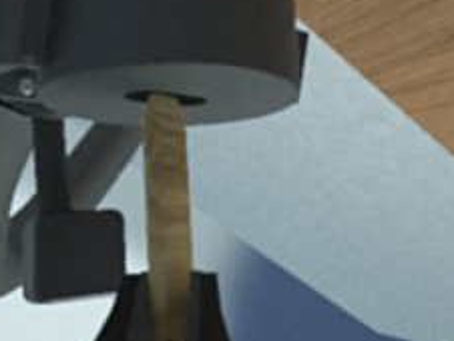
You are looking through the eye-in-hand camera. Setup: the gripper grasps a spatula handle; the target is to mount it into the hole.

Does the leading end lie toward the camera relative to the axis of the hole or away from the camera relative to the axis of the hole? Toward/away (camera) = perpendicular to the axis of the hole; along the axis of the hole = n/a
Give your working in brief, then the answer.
Leading end at (163, 97), hole at (166, 99)
Gap along the axis ≈ 0.3 mm
Pushed straight in, it lands at (163, 95)
Its miss has a component of 3.7 px toward the camera
Scale that way ≈ 1.18 px/mm
Offset = 3.7 / 1.18 = 3.1 mm
Answer: Toward

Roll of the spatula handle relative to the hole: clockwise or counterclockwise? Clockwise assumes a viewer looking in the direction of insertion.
Clockwise

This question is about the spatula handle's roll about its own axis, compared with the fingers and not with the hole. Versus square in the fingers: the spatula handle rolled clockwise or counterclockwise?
Counterclockwise

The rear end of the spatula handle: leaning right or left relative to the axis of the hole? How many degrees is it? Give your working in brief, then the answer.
Leading end at (163, 97)
30 mm back along its center line: (170, 250)
If it were straight, that would be at (163, 251)
The difference has a component of 6.9 px right
At about 5.3 px/mm, that's 6.9 / 5.3 = 1.3 mm
Its rear end leans asin(1.3 / 30) = 2° that way, so its leading end points left
Answer: 2 degrees right

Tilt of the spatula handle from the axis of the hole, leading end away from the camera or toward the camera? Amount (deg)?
2 degrees toward

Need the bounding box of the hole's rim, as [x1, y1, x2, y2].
[123, 90, 208, 106]

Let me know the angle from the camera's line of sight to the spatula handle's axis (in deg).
78

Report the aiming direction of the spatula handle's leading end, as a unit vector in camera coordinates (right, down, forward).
[-0.06, -0.98, 0.20]
